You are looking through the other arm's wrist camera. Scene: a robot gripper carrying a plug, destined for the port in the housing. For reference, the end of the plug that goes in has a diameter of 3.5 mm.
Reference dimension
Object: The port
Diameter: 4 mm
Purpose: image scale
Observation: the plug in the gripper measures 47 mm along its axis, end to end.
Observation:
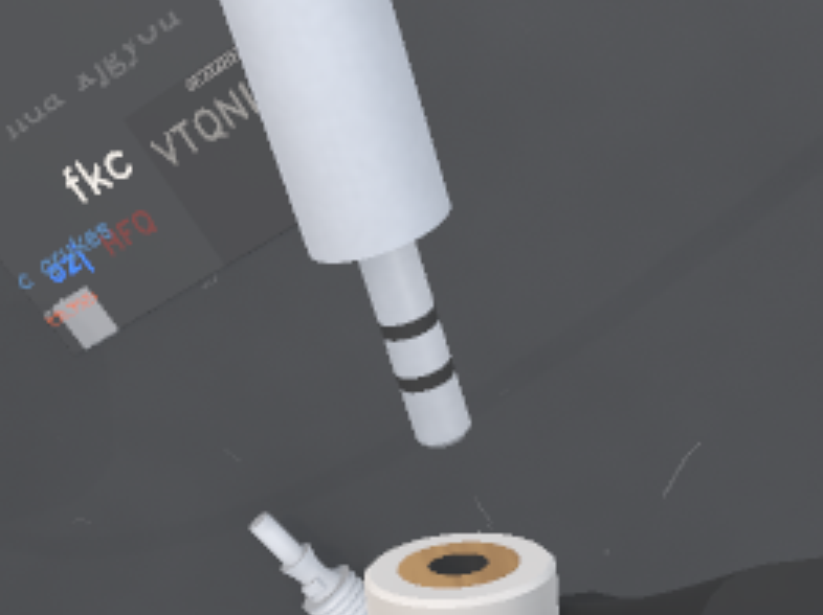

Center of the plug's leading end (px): (446, 437)
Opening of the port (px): (458, 564)
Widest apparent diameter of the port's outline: 62 px
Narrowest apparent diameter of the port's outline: 22 px
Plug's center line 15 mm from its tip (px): (373, 212)
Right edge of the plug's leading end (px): (464, 432)
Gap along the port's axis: 8.5 mm
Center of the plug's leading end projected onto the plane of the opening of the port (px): (456, 563)
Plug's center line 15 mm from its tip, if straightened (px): (425, 191)
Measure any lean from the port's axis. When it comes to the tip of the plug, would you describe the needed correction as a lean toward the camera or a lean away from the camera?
Toward
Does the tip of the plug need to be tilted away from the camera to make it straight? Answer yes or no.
no
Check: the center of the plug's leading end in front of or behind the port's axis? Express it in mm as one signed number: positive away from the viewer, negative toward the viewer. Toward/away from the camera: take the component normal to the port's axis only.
0.2
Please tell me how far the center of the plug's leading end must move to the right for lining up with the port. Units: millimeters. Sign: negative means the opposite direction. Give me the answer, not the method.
0.1
